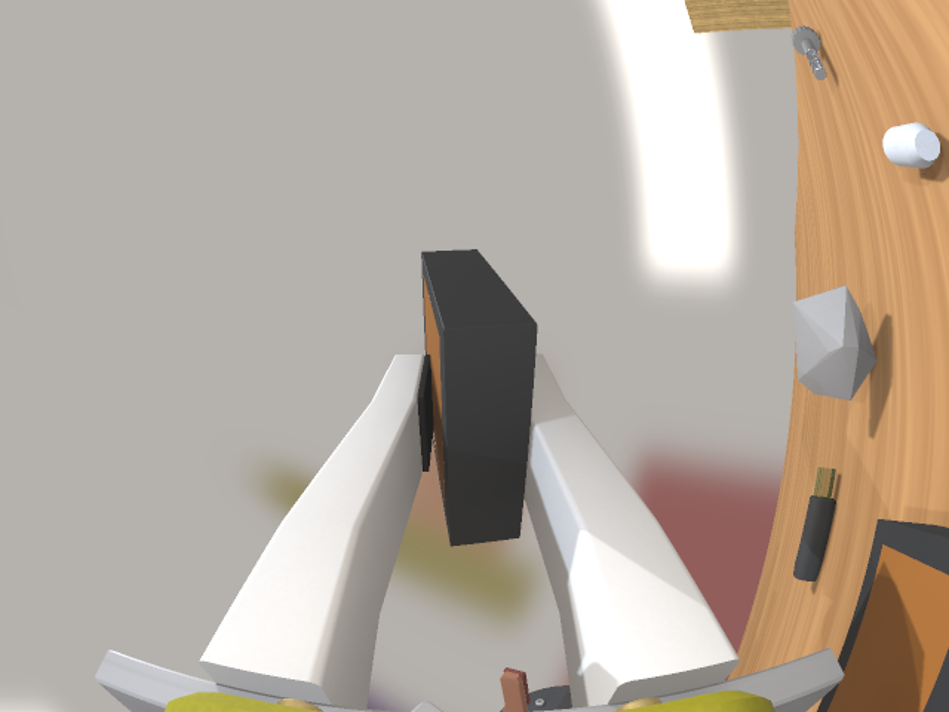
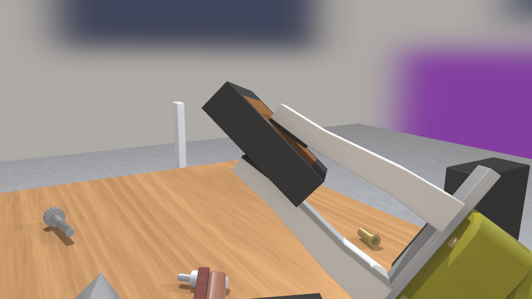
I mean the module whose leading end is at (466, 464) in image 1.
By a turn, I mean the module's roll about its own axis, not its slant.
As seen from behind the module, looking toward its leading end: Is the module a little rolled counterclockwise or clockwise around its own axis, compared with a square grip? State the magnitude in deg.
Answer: Counterclockwise, 9°
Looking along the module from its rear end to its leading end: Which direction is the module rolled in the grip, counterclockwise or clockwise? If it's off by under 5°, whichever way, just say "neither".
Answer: Counterclockwise
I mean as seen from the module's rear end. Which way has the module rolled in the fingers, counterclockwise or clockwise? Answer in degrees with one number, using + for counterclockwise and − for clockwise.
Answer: 9
